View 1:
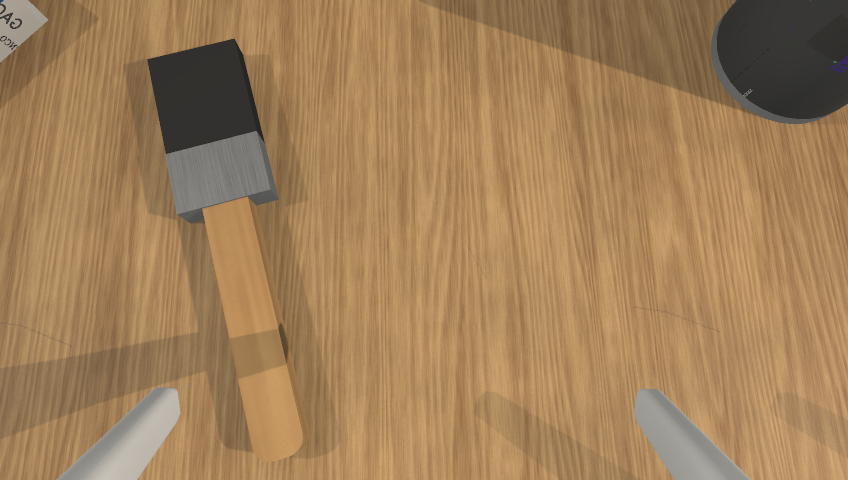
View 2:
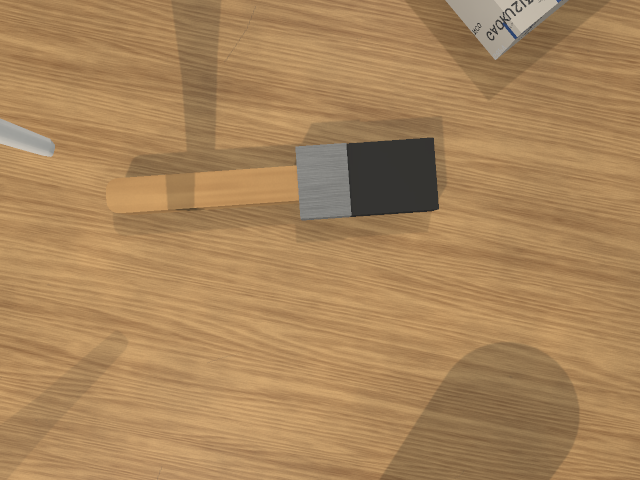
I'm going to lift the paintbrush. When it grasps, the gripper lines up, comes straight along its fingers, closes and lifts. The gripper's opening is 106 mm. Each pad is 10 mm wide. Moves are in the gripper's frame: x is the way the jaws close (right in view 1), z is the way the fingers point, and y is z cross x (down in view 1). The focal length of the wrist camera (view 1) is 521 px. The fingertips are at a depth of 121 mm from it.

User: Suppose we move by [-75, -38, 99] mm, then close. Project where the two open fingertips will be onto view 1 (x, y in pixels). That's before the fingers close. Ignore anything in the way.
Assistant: [81, 168] and [355, 172]

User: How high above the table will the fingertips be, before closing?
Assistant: 16 mm

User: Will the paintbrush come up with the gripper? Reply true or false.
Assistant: false

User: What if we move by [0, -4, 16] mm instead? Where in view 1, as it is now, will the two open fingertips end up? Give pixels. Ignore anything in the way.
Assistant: [203, 354] and [612, 356]

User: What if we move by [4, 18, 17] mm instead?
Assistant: [230, 423] and [617, 423]

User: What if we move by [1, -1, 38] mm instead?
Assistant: [235, 327] and [587, 329]
